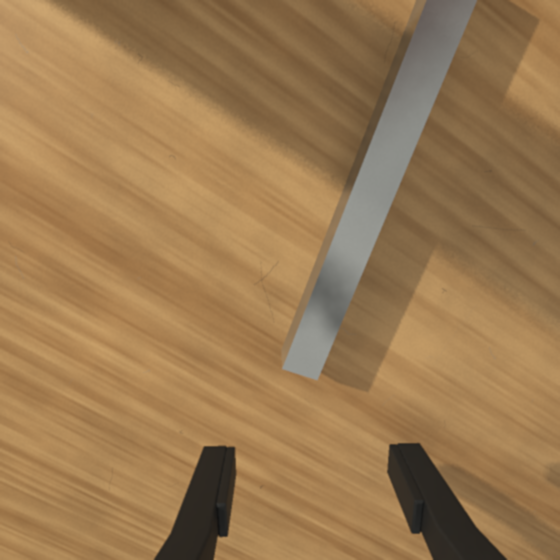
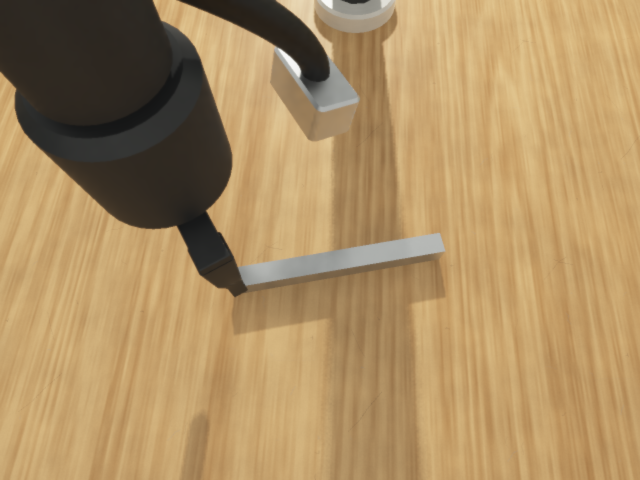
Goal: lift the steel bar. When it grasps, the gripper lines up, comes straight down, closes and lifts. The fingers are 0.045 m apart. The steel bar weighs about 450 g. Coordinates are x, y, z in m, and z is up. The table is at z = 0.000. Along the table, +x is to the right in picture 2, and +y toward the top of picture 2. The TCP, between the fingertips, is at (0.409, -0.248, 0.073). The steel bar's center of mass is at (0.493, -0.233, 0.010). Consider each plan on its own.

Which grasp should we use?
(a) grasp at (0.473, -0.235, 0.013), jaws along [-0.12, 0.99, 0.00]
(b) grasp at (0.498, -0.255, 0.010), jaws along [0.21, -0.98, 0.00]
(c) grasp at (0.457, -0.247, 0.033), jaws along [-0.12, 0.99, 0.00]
(a)

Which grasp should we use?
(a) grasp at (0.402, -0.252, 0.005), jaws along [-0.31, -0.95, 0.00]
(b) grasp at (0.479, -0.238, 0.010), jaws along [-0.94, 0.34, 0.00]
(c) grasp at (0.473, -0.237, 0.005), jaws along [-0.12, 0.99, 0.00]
(c)

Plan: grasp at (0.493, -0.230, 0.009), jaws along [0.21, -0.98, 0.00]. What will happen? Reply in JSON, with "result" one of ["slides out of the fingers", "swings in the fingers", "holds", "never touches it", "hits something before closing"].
{"result": "holds"}

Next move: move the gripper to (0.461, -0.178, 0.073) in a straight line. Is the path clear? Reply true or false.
true

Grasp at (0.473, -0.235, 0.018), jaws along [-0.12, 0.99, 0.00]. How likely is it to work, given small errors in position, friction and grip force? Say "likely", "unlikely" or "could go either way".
could go either way

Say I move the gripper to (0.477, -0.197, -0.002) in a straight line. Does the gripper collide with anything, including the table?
Yes.

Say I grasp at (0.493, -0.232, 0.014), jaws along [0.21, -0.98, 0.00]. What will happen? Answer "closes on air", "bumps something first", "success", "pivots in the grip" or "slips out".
success
